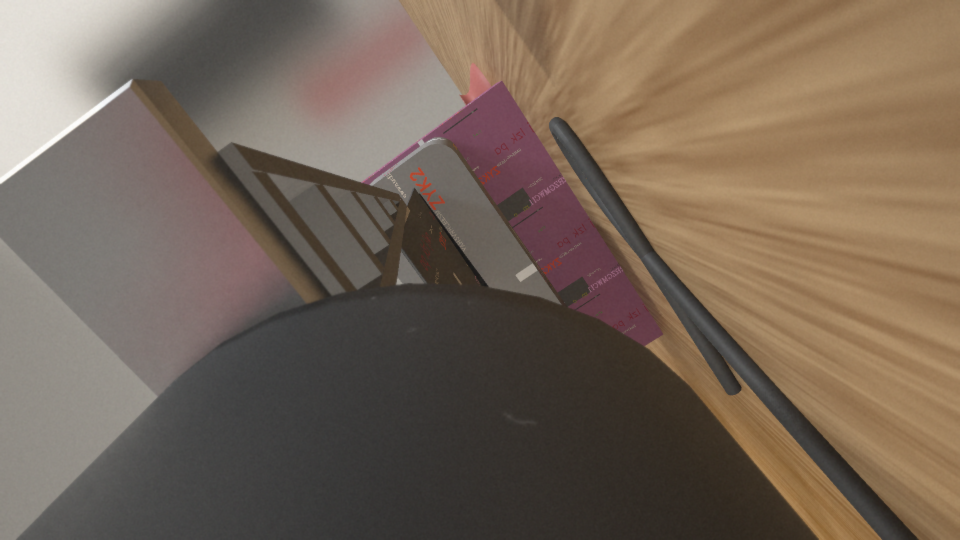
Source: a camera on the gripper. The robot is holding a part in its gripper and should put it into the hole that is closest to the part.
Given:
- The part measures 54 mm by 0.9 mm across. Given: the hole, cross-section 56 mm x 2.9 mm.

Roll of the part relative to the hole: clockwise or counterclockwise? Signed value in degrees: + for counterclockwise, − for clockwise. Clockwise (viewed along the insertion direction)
-2

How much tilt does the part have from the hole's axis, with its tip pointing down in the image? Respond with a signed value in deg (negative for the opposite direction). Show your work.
Tip at (447, 237)
50 mm back along its center line: (447, 272)
If it were straight, that would be at (447, 272)
The difference has a component of 0.6 px down in the image
At about 2.61 px/mm, that's 0.6 / 2.61 = 0.2 mm
Its rear end leans asin(0.2 / 50) = 0° that way
Answer: 0

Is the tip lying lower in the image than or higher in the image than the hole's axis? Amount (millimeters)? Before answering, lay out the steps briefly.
Tip at (447, 237), hole at (454, 244)
Gap along the axis ≈ 0.3 mm
Pushed straight in, it lands at (447, 237)
Its miss has a component of 7.4 px up in the image
Scale that way ≈ 2.12 px/mm
Offset = 7.4 / 2.12 = 3.5 mm
Answer: higher, 3.5 mm

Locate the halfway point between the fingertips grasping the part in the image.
(445, 280)

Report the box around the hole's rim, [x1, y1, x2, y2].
[414, 193, 491, 292]

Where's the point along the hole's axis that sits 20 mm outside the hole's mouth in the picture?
(454, 257)

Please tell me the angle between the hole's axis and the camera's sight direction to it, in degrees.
15°

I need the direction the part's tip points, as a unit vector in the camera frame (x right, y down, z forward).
[-0.05, -0.31, 0.95]

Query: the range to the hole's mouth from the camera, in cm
23.7 cm

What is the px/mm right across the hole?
2.2

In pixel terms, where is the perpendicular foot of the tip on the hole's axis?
(454, 244)
